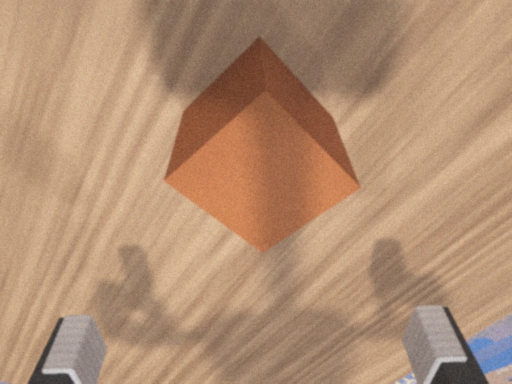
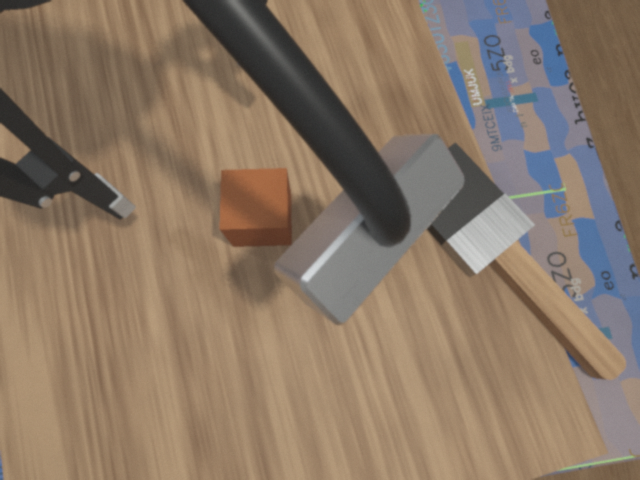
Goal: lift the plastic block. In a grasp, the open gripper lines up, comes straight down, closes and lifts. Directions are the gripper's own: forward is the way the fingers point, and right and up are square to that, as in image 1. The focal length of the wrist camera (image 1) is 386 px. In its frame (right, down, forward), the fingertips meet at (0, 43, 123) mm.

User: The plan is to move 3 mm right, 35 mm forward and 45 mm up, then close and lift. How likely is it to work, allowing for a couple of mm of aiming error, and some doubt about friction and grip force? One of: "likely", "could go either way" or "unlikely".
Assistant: likely

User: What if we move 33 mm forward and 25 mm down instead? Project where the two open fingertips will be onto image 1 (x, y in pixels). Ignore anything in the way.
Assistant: (138, 296) and (368, 290)

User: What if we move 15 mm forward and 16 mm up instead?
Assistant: (101, 264) and (403, 256)

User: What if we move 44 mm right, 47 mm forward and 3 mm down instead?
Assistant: (241, 232) and (472, 226)

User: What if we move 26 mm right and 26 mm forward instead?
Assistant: (192, 267) and (454, 260)

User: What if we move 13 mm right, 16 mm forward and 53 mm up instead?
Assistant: (117, 163) and (480, 155)
